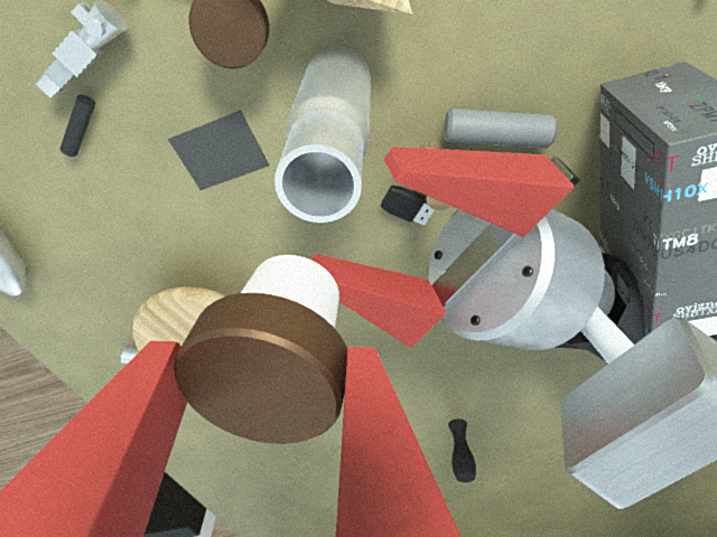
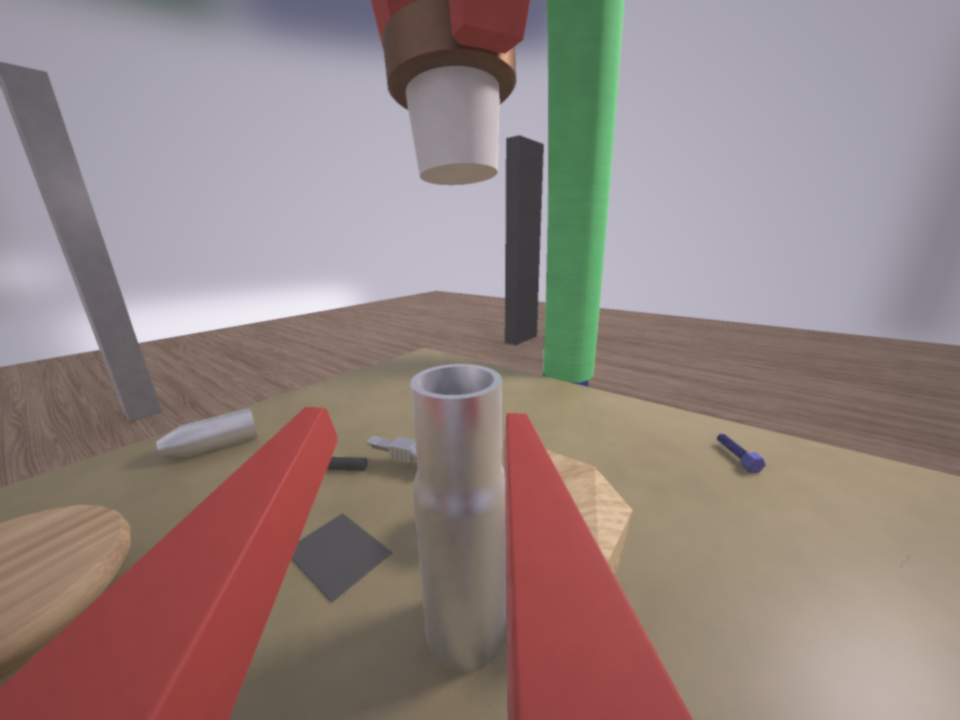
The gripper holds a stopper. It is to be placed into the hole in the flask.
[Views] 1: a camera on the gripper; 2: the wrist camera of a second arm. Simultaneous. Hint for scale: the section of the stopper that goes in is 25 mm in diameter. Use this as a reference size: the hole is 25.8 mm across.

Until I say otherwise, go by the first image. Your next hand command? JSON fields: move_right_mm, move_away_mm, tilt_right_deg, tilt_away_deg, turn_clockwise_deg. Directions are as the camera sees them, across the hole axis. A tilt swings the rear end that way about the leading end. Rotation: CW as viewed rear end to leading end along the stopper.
{"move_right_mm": 0.6, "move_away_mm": 3.3, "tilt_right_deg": 7, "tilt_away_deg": -1, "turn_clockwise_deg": 0}
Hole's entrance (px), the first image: (318, 185)
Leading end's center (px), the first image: (295, 291)
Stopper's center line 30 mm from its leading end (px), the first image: (260, 382)
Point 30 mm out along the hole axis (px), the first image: (309, 231)
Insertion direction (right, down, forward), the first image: [0.04, -0.62, 0.78]
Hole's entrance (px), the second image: (456, 379)
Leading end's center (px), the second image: (458, 175)
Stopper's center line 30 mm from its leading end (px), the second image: (450, 54)
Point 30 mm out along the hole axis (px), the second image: (452, 290)
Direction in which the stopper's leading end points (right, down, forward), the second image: [0.07, 0.97, 0.22]
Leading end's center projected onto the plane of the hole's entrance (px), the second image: (465, 377)
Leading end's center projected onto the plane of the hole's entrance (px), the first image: (318, 177)
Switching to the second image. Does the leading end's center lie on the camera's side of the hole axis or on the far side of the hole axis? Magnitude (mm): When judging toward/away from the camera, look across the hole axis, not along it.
Far side, 1.4 mm
